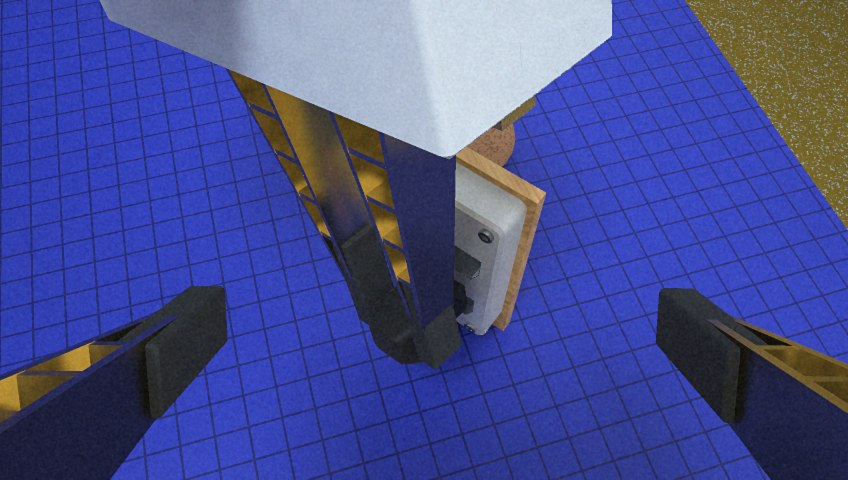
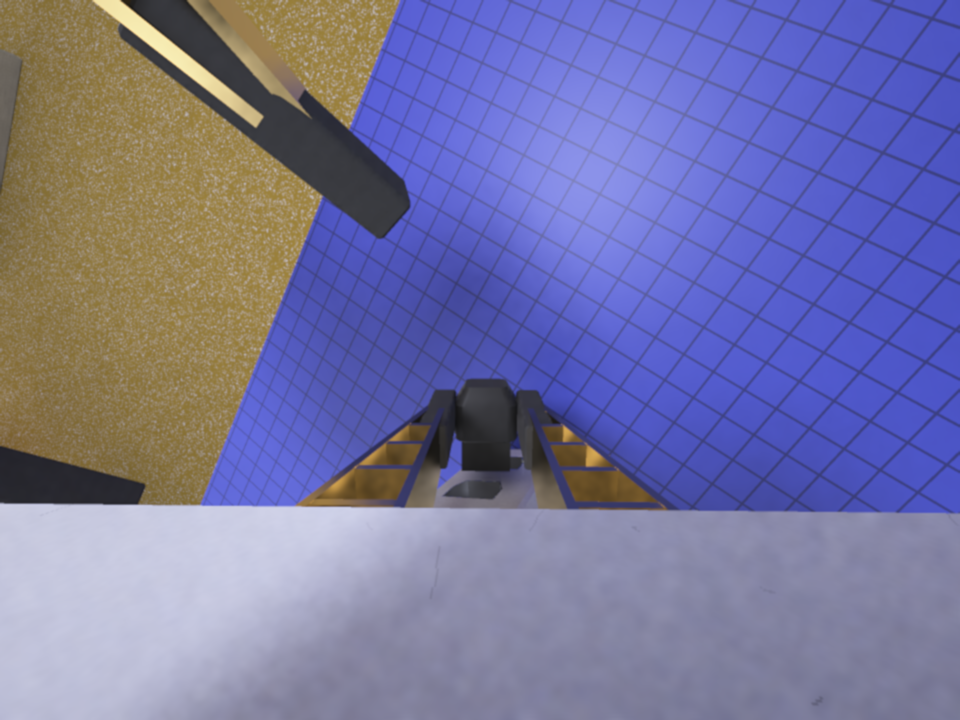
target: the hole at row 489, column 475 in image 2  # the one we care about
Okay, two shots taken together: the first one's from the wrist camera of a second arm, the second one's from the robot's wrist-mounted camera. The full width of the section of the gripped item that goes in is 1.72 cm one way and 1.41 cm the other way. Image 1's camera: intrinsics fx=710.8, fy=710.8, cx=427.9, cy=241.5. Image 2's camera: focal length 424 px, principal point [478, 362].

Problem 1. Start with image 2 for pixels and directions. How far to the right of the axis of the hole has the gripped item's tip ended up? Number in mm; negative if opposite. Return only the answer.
5
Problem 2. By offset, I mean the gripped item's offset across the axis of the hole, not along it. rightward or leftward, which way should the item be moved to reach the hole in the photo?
leftward
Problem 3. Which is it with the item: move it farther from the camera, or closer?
Move it closer to the camera, 13 mm.
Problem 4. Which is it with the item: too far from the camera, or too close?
Too far from the camera, 13 mm.
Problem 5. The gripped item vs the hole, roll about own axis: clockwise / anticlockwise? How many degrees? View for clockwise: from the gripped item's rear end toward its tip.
anticlockwise, 20°
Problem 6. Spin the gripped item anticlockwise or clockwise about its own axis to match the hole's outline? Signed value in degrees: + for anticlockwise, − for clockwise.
-20
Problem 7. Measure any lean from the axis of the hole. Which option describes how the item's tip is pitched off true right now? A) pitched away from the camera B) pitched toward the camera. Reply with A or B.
A
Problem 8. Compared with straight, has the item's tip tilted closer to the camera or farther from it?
Farther from the camera.
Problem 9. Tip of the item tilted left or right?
Left
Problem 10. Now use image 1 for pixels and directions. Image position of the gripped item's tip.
[449, 289]
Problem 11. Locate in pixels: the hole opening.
[456, 259]
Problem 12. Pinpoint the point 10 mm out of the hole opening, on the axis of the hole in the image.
[439, 280]
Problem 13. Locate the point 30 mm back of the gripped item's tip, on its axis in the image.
[387, 343]
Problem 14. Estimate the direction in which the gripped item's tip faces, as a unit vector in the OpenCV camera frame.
[0.69, -0.56, 0.45]
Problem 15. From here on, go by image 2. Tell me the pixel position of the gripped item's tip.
[485, 463]
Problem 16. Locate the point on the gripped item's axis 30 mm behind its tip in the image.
[486, 384]
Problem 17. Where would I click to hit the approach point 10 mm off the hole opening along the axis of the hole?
[472, 460]
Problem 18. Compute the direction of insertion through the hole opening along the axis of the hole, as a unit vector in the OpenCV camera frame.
[0.10, 0.99, 0.08]
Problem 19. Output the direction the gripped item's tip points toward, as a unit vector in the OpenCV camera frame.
[0.00, 0.98, 0.20]
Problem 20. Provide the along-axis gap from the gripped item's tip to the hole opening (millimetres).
4 mm
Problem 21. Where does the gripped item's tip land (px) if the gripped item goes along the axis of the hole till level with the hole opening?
[487, 474]
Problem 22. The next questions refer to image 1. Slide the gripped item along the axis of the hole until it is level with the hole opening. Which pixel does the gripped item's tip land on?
[456, 280]
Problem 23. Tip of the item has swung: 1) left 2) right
2
